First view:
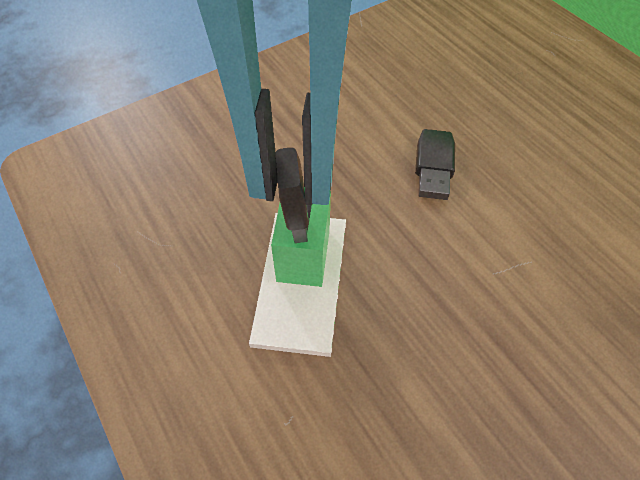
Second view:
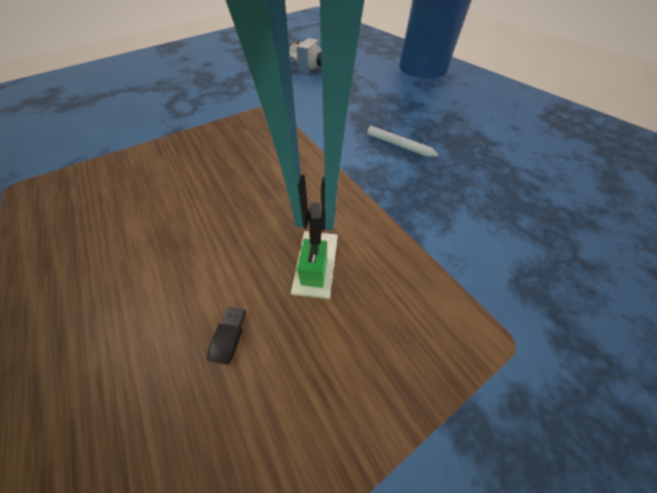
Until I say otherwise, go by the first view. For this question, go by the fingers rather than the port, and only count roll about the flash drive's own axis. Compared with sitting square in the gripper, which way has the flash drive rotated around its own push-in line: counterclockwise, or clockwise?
It has rotated counterclockwise, by 13.5 degrees.
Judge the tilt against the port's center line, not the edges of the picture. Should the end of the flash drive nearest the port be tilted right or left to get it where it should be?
left
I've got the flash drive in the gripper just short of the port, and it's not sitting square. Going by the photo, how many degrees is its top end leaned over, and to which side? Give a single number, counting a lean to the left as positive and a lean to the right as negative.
4.1°
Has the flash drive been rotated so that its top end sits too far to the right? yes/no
no
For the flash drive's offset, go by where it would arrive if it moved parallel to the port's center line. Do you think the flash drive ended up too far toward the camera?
Yes
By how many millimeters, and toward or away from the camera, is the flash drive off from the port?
4.4 mm toward the camera.
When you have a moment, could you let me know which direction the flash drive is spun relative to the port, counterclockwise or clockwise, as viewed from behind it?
Counterclockwise
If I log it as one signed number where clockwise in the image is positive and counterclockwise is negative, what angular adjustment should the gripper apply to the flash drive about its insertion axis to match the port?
13.3°
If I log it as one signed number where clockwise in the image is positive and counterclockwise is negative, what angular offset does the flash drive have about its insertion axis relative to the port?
-13.3°
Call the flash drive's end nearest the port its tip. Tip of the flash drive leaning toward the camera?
No
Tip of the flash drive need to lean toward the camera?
Yes
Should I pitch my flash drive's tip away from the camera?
No.
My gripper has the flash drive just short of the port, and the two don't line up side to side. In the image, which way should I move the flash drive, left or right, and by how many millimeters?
Right, 1.0 mm
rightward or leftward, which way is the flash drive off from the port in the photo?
leftward
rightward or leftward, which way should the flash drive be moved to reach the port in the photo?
rightward
